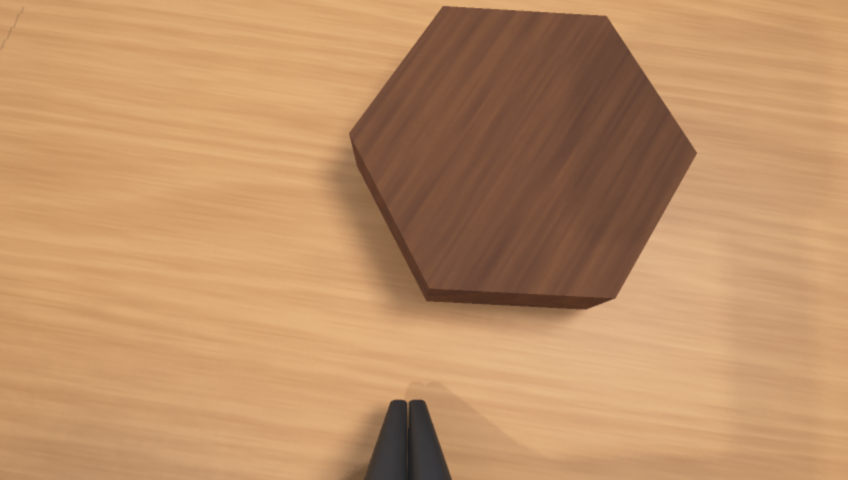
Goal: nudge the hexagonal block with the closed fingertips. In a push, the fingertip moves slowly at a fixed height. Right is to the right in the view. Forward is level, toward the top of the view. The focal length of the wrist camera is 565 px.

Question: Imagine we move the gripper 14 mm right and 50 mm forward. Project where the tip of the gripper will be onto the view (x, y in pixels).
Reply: [464, 203]

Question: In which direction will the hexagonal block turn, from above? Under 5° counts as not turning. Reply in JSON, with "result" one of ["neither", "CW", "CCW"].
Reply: {"result": "CW"}

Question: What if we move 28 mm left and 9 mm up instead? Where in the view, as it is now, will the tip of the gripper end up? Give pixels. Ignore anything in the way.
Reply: [272, 418]
